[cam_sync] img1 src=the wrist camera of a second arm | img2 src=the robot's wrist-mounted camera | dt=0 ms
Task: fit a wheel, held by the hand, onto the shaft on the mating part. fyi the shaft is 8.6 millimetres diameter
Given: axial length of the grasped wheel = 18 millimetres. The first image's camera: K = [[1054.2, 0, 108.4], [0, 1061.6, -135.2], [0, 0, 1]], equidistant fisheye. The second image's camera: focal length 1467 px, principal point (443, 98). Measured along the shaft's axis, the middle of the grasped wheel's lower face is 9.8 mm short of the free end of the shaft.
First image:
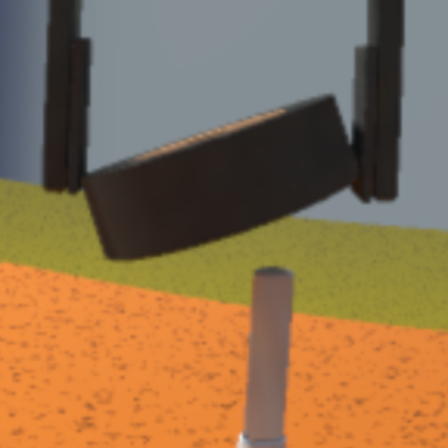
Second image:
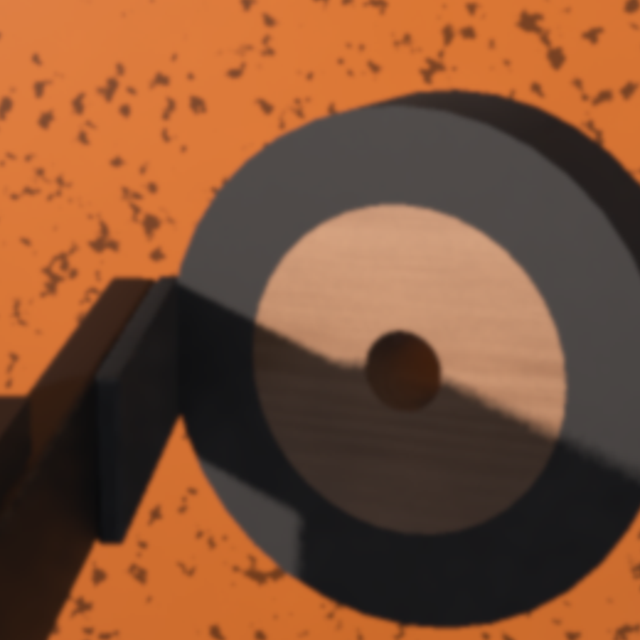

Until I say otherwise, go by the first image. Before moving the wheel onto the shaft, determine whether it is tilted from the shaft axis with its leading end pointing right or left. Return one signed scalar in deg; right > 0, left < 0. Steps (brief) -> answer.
Leading end at (233, 217)
10 mm back along its center line: (218, 173)
If it were straight, that would be at (235, 171)
The difference has a component of 16.5 px left
At about 4.73 px/mm, that's 16.5 / 4.73 = 3.5 mm
Its tail end leans asin(3.5 / 10) = 20° that way, so its leading end points right
So: 20
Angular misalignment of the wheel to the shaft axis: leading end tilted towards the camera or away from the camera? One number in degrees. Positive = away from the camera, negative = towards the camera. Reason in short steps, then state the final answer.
If it were straight, the wheel would be seen about 80° from end-on
It's seen about 83° from end-on
Its tail end leans 83 - 80 = 3° away from the camera, so its leading end points towards the camera
So: -3
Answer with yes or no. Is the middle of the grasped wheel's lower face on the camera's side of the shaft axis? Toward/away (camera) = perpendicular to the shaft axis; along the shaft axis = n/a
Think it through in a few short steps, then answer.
The first image: leading end at (233, 217), shaft at (273, 270)
The second image: leading end at (460, 327), shaft at (528, 355)
Let g be the gap along the axis, d the offset away from the first image's camera, and s the offset to the right in the first image
s ≈ -9.1 mm
In the first image it looks 10.9 mm out along the axis: 0.97 g + 0.22 d = 10.9
In the second image it looks -4.3 mm out along the axis: 0.35 g - 0.91 d + 0.23 s = -4.3
Solving: g = 9.8 mm, d = 6.2 mm
So: No
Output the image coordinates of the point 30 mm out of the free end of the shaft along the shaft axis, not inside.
(280, 127)
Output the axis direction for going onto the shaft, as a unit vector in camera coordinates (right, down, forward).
[-0.04, 0.99, -0.15]
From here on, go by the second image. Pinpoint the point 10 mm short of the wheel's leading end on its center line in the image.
(430, 350)
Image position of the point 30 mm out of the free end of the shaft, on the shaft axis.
(544, 456)
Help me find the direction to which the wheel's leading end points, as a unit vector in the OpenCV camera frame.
[0.34, -0.10, 0.93]
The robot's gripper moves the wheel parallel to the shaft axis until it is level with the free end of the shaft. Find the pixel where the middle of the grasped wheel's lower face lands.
(459, 301)
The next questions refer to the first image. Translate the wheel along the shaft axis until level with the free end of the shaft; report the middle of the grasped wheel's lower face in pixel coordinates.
(230, 262)
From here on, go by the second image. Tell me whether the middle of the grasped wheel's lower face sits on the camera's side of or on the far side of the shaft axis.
Camera's side
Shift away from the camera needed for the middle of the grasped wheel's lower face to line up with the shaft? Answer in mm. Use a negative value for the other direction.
7.9
